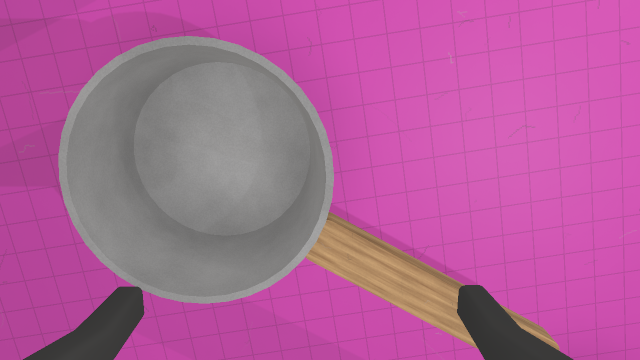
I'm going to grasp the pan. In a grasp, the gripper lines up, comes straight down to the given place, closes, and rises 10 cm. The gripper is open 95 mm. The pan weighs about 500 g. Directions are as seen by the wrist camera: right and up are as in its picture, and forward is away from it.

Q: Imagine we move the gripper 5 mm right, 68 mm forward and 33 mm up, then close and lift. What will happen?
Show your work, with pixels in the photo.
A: Open fingertips: (210, 189) and (426, 189)
Their height above the table: 72 mm
Way in: clear.
Between the pads: nothing. They close 4 mm short of it.
Answer: The fingers miss it, and close on air.

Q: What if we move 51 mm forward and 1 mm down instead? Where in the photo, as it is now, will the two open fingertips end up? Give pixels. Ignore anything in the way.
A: (187, 275) and (423, 274)

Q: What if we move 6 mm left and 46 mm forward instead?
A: (168, 274) and (410, 274)

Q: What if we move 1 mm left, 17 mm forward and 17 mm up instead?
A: (158, 238) and (441, 238)

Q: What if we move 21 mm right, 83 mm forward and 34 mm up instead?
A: (250, 185) and (453, 185)
